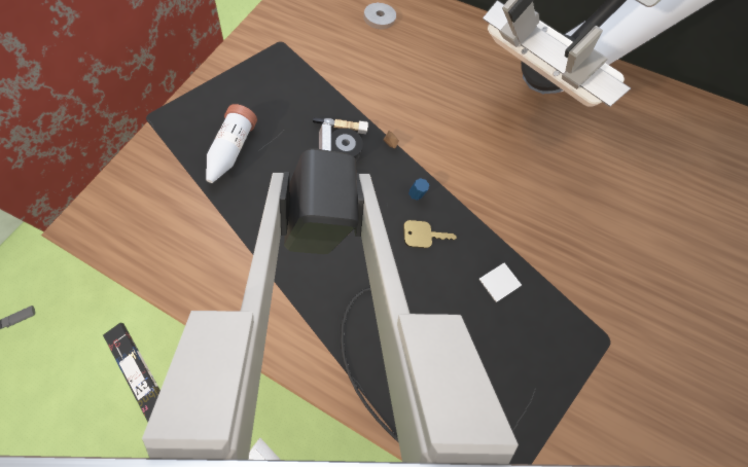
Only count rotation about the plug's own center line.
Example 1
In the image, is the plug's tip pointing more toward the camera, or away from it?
Away
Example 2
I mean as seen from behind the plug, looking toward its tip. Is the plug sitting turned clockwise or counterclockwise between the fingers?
Clockwise
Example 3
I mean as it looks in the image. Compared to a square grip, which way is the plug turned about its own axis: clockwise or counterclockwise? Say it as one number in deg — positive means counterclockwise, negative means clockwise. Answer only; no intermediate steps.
-13
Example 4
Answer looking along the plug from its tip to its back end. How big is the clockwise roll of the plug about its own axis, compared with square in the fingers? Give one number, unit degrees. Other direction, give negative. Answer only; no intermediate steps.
-13
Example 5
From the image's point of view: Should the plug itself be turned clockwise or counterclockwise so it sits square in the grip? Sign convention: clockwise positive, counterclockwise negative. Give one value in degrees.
-13
